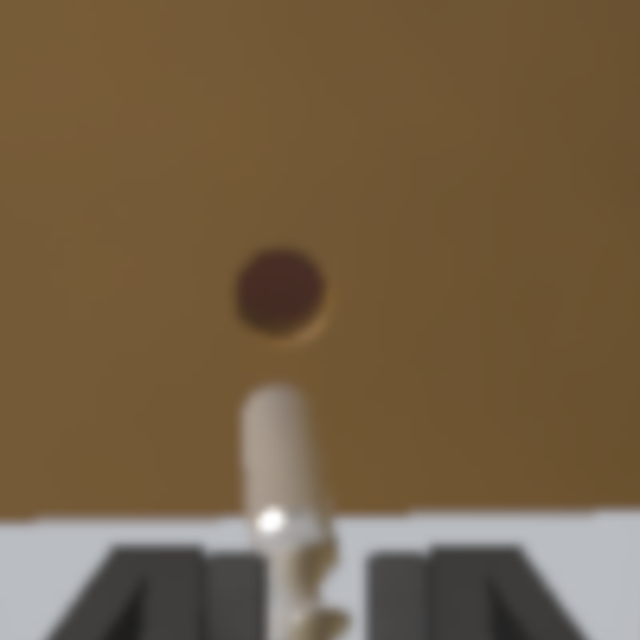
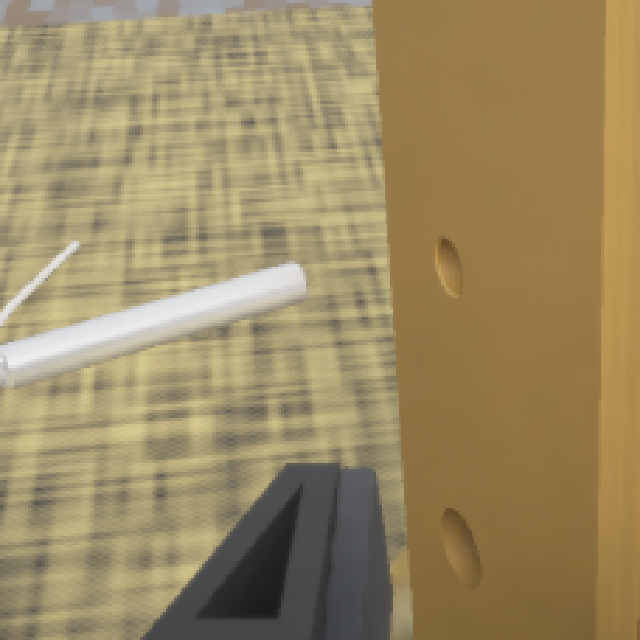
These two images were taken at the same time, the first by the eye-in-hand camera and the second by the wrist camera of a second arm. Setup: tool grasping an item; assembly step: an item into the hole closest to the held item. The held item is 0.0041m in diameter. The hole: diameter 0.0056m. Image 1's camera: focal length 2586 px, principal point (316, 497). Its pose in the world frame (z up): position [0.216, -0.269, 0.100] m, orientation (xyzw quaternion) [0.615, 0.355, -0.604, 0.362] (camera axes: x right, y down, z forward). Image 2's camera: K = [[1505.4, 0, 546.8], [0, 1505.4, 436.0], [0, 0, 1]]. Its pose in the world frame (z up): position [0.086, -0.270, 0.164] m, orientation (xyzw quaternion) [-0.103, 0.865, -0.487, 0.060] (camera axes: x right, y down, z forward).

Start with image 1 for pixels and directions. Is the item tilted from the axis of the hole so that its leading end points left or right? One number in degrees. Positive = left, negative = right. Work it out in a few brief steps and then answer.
Leading end at (278, 419)
30 mm back along its center line: (295, 557)
If it were straight, that would be at (277, 585)
The difference has a component of 18.3 px right
At about 22.18 px/mm, that's 18.3 / 22.18 = 0.8 mm
Its back end leans asin(0.8 / 30) = 2° that way, so its leading end points left
So: +2
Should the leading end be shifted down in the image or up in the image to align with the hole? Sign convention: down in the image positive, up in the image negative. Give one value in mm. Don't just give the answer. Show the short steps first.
Leading end at (278, 419), hole at (281, 295)
Gap along the axis ≈ 14.0 mm
Pushed straight in, it lands at (278, 363)
Its miss has a component of 67.7 px down in the image
Scale that way ≈ 15.97 px/mm
Offset = 67.7 / 15.97 = 4.2 mm
So: -4.2
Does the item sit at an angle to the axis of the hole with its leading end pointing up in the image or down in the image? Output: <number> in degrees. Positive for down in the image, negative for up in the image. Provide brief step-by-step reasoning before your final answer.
Leading end at (278, 419)
30 mm back along its center line: (295, 557)
If it were straight, that would be at (277, 585)
The difference has a component of 28.1 px up in the image
At about 21.12 px/mm, that's 28.1 / 21.12 = 1.3 mm
Its back end leans asin(1.3 / 30) = 2° that way, so its leading end points down in the image
So: +2
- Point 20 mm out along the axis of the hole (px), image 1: (281, 371)
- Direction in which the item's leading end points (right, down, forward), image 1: [-0.04, -0.24, 0.97]
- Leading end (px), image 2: (301, 281)
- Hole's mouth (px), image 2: (448, 267)
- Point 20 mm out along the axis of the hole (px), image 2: (260, 314)
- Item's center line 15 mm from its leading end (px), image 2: (155, 324)
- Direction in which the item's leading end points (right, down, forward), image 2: [0.83, -0.31, 0.46]
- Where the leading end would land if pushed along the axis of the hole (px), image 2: (429, 250)
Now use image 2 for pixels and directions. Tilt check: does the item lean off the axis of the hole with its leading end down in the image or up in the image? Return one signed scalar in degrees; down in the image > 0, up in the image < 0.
-3
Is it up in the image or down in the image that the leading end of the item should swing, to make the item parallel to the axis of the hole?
Down
